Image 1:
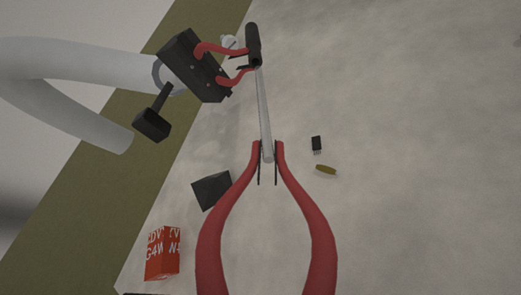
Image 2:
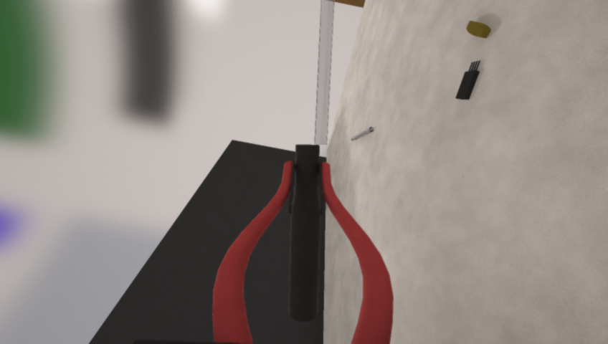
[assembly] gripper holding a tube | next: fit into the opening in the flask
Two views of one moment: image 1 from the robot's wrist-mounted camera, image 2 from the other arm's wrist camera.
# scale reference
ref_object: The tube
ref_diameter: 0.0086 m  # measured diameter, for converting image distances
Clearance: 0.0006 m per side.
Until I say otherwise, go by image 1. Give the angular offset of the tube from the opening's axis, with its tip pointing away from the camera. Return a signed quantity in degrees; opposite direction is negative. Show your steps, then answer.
If it were straight, the tube would be seen about 26° from end-on
It's seen about 27° from end-on
Its rear end leans 27 - 26 = 1° away from the camera, so its tip points towards the camera
Answer: -1
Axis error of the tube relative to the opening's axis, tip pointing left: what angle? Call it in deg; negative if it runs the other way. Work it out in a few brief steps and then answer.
Tip at (258, 69)
50 mm back along its center line: (261, 93)
If it were straight, that would be at (261, 92)
The difference has a component of 0.6 px left
At about 1.02 px/mm, that's 0.6 / 1.02 = 0.6 mm
Its rear end leans asin(0.6 / 50) = 1° that way, so its tip points right
Answer: -1
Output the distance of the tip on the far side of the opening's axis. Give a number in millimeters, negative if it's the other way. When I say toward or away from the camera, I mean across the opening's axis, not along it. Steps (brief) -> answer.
Image 1: tip at (258, 69), opening at (255, 62)
Image 2: tip at (320, 144), opening at (307, 144)
Let g be the gap along the axis, d the offset away from image 1's camera, and s the offset to the right in image 1
s ≈ 2.1 mm
In image 1 it looks 7.7 mm out along the axis: 0.41 g + 0.91 d - 0.01 s = 7.7
In image 2 it looks 0.3 mm out along the axis: 1.0 g + 0.01 d - 0.03 s = 0.3
Solving: g = 0.3 mm, d = 8.4 mm
Answer: 8.4
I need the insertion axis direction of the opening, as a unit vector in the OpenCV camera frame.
[-0.07, -0.71, 0.70]
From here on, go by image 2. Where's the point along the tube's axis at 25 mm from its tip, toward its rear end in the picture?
(322, 105)
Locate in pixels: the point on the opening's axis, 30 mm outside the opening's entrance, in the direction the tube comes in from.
(308, 98)
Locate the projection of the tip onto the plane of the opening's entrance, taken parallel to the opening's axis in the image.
(320, 145)
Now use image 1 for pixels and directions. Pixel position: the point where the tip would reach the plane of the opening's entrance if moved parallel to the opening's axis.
(258, 69)
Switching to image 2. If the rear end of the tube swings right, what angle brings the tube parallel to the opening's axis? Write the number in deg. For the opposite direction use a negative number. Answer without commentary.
-1
